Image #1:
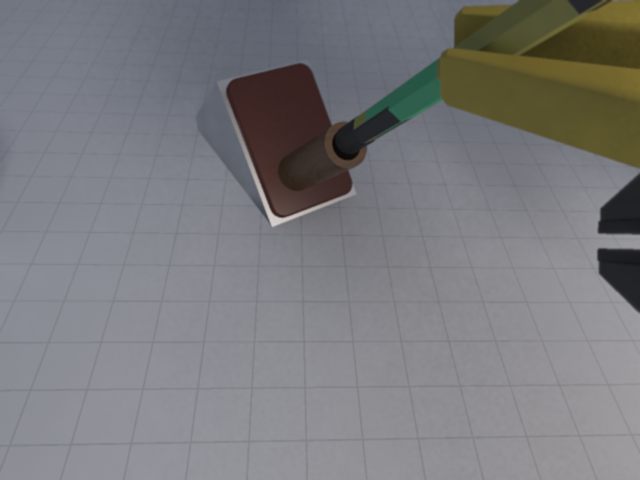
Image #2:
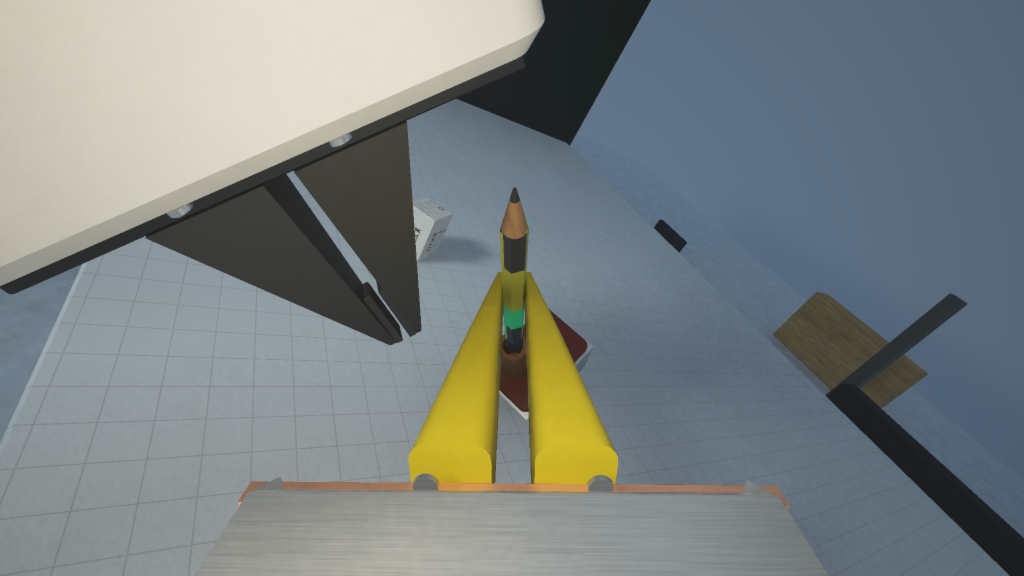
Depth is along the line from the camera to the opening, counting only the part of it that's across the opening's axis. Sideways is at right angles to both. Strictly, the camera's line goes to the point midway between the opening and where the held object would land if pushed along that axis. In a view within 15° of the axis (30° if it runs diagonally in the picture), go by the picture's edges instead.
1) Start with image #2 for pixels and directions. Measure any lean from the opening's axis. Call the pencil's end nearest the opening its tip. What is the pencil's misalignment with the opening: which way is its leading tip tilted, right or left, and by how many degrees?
Left, 2 degrees
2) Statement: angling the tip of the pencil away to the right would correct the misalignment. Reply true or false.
true
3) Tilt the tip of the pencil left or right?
Right
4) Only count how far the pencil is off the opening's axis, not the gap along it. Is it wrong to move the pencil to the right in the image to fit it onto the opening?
Yes
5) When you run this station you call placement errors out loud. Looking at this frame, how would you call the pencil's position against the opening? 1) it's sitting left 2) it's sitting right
2
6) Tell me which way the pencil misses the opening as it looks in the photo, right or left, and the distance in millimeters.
Right, 0.8 millimeters
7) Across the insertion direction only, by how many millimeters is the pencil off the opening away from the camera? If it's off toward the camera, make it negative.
+0.8 mm
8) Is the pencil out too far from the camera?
Yes
